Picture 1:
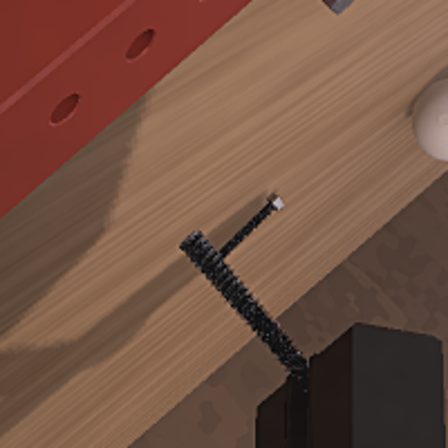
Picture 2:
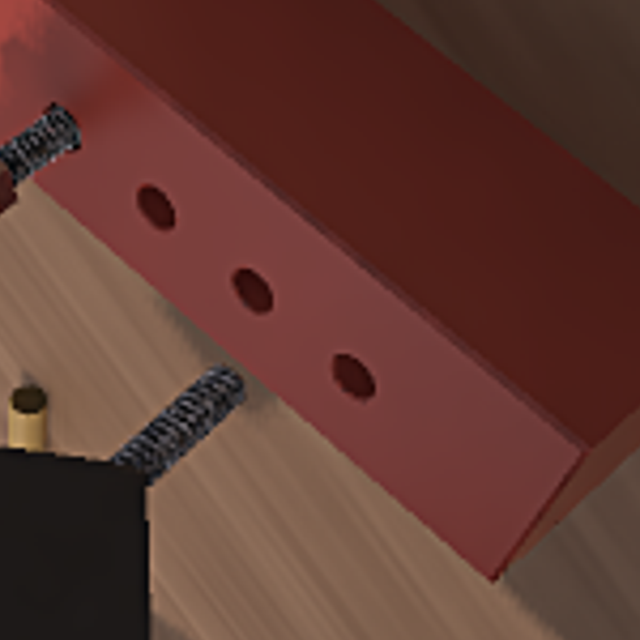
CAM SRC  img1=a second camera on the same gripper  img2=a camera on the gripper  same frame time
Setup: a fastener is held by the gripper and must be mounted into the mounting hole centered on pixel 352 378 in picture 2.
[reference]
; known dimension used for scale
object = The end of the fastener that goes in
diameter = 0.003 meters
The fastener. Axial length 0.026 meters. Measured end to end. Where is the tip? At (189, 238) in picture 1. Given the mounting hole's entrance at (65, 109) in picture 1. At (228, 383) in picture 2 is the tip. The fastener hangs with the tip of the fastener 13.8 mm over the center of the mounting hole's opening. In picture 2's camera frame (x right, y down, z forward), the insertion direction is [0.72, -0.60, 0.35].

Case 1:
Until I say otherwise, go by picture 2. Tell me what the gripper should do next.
Tilt the fastener's rear end 3° toward the top of the picture and 5° to the far side, pivoting on its tip. Shift the fastener 4.8 mm toward the bottom of the picture and 9.5 mm to the far side. Then push it straight in.
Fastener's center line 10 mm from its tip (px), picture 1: (252, 312)
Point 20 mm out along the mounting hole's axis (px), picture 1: (220, 264)
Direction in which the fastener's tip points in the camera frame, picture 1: [-0.65, -0.76, -0.08]
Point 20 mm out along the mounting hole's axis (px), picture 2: (152, 547)
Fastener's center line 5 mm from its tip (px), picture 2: (178, 428)
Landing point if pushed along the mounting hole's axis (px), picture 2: (374, 264)
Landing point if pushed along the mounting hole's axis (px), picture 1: (93, 143)
